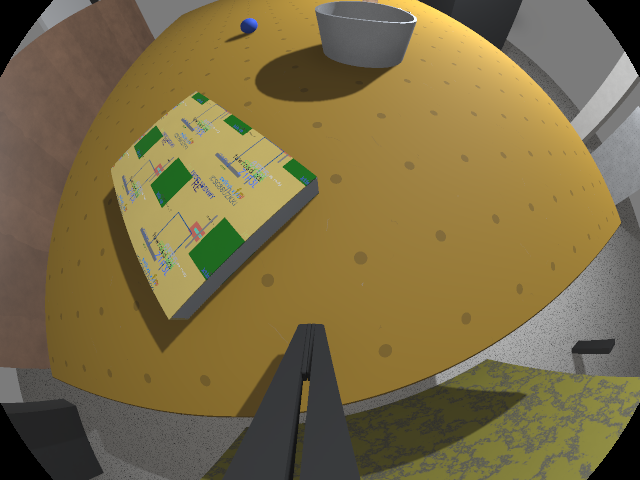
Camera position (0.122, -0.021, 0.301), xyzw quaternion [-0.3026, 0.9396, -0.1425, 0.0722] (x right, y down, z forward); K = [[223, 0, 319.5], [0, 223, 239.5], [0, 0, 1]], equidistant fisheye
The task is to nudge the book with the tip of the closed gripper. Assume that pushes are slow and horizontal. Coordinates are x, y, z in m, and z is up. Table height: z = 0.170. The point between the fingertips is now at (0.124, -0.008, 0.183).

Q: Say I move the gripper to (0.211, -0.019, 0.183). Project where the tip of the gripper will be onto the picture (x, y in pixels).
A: (213, 224)

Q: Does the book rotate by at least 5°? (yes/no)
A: no
